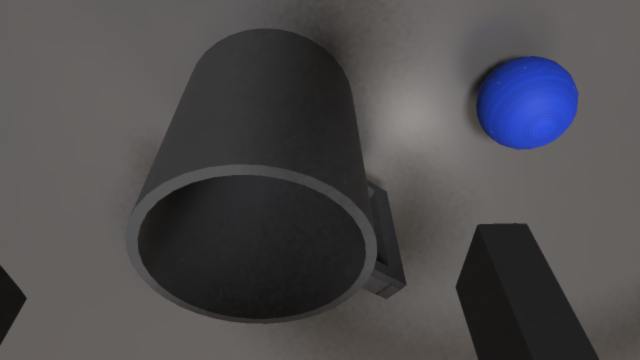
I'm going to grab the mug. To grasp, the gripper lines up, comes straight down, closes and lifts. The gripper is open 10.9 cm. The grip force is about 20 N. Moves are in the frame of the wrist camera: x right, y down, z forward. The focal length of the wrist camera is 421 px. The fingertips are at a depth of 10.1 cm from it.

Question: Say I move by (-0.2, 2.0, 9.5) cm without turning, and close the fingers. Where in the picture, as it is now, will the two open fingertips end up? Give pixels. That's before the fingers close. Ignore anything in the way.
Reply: (155, 266) and (390, 260)

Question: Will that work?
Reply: No

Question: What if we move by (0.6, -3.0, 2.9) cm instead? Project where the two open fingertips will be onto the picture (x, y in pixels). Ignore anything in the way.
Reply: (95, 149) and (451, 141)
